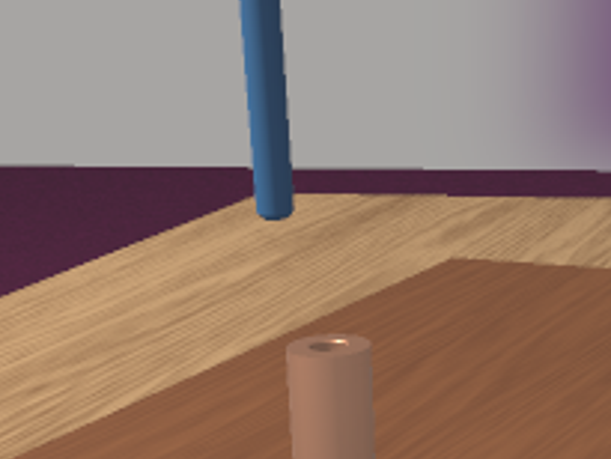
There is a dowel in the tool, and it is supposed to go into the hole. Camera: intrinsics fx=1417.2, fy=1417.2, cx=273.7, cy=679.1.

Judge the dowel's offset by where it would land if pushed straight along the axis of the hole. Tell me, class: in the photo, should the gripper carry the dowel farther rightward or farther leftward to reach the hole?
It should carry it farther rightward.
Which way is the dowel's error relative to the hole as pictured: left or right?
Left
